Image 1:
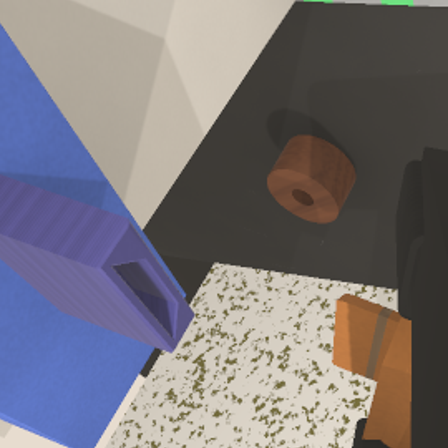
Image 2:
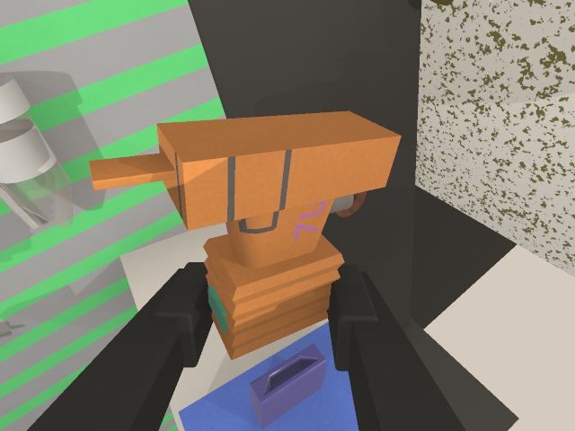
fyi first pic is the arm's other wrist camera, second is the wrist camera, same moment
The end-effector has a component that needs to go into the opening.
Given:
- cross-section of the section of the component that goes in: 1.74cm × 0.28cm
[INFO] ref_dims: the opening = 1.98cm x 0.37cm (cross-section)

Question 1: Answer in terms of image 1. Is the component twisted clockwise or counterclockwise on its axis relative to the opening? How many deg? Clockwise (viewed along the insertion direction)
clockwise, 3°
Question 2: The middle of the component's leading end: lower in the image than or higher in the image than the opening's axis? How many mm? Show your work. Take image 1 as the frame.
Tip at (338, 325), opening at (155, 295)
Gap along the axis ≈ 25.9 mm
Pushed straight in, it lands at (143, 256)
Its miss has a component of 32.5 px up in the image
Scale that way ≈ 7.93 px/mm
Offset = 32.5 / 7.93 = 4.1 mm
So: higher, 4.1 mm
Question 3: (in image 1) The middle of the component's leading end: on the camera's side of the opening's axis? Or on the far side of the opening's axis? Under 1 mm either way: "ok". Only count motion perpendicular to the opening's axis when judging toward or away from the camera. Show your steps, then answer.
Image 1: tip at (338, 325), opening at (155, 295)
Image 2: tip at (265, 329), opening at (289, 371)
Let g be the gap along the axis, d the offset away from image 1's camera, and s the offset downward in image 1
s ≈ -4.1 mm
In image 1 it looks 19.4 mm out along the axis: 0.86 g + 0.51 d + 0.01 s = 19.4
In image 2 it looks -6.4 mm across the axis (right is positive): 0.55 d + 0.83 s = -6.4
Solving: g = 25.8 mm, d = -5.4 mm
So: camera's side
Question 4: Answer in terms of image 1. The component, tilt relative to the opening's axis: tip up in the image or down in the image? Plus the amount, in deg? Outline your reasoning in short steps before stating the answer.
Tip at (338, 325)
10 mm back along its center line: (419, 356)
If it were straight, that would be at (419, 354)
The difference has a component of 1.9 px down in the image
At about 8.77 px/mm, that's 1.9 / 8.77 = 0.2 mm
Its back end leans asin(0.2 / 10) = 1° that way, so its tip points up in the image
So: up, 1°
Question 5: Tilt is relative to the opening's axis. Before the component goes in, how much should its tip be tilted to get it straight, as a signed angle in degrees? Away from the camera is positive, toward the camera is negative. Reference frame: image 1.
+7°
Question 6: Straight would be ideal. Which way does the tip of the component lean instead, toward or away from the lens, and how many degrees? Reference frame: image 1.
Toward the lens, 7°
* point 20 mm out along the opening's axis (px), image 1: (294, 345)
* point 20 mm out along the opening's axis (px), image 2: (290, 335)
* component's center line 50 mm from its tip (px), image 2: (286, 141)
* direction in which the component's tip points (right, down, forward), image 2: [-0.11, 0.83, 0.55]
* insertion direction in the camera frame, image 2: [-0.02, 0.78, 0.62]
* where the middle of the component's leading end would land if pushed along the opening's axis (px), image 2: (267, 377)
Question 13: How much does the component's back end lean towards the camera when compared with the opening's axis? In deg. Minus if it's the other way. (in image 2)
-5
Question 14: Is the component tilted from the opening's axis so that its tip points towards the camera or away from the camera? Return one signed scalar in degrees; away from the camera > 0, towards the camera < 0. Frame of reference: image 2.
-5
